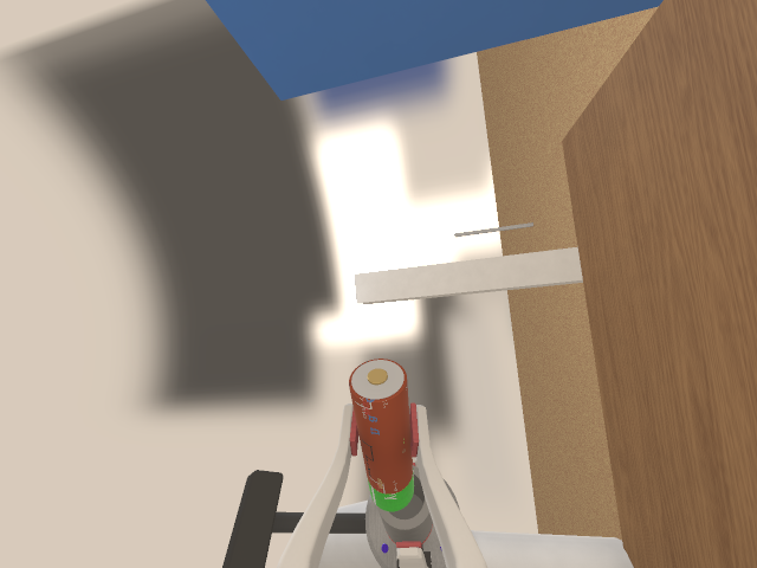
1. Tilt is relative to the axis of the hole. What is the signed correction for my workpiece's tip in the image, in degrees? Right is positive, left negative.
3°
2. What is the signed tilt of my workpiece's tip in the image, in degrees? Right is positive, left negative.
-3°
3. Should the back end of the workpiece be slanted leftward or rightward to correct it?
It should be slanted leftward.
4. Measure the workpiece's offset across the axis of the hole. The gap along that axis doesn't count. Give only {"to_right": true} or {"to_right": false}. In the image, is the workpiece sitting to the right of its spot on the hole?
{"to_right": false}
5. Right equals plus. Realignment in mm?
4.9 mm
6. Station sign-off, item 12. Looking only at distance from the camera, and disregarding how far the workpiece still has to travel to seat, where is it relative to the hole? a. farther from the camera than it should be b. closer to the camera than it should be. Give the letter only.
b
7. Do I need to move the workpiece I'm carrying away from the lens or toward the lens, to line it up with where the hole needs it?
I need to move it away from the lens.
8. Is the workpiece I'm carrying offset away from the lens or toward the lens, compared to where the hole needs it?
It's offset toward the lens.
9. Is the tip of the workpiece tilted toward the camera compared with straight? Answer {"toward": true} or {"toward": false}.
{"toward": true}
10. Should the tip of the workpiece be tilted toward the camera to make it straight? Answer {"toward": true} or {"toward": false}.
{"toward": false}
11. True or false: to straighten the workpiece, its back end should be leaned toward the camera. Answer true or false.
true
